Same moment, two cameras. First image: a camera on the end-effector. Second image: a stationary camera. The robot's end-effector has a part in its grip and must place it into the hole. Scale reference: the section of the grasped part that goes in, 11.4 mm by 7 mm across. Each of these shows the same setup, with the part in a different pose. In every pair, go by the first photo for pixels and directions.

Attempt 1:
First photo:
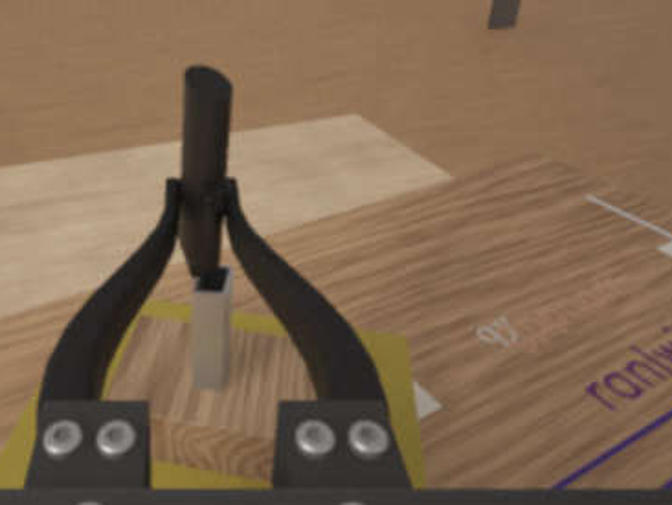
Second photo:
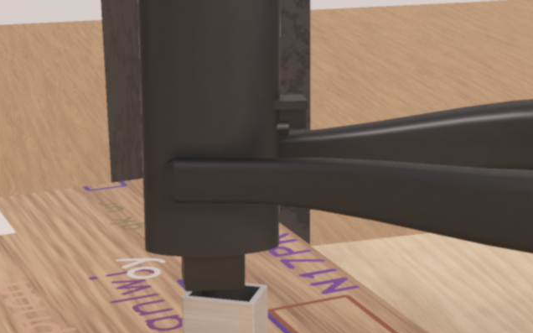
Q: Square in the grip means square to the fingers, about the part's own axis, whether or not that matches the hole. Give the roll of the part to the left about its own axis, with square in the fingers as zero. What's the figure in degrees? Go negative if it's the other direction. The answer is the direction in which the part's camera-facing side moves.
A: -12

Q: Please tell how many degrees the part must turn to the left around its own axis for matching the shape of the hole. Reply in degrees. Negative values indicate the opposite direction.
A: 24

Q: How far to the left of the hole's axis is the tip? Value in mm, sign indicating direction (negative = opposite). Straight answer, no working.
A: 5

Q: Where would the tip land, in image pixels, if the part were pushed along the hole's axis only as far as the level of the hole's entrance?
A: [198, 274]

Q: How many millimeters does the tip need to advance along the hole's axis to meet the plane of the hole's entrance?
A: 3 mm

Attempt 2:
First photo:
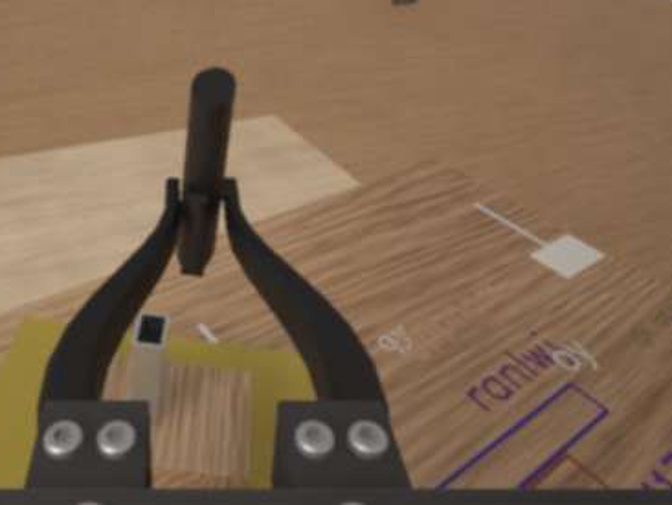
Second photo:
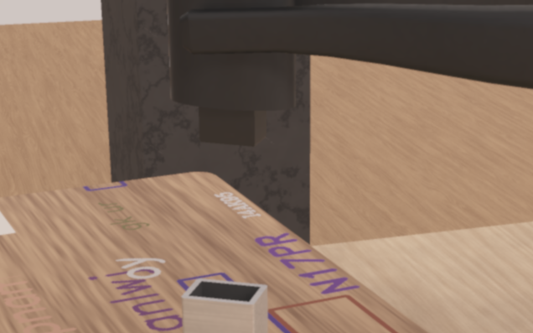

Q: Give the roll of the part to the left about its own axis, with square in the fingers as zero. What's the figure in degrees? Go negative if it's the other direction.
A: 9

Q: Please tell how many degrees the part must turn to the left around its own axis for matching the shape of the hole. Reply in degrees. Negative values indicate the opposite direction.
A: -3

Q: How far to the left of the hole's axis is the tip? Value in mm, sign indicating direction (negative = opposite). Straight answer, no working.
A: -11

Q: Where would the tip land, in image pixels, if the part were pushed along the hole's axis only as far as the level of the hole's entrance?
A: [186, 331]

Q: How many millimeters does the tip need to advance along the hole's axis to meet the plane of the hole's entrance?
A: 28 mm
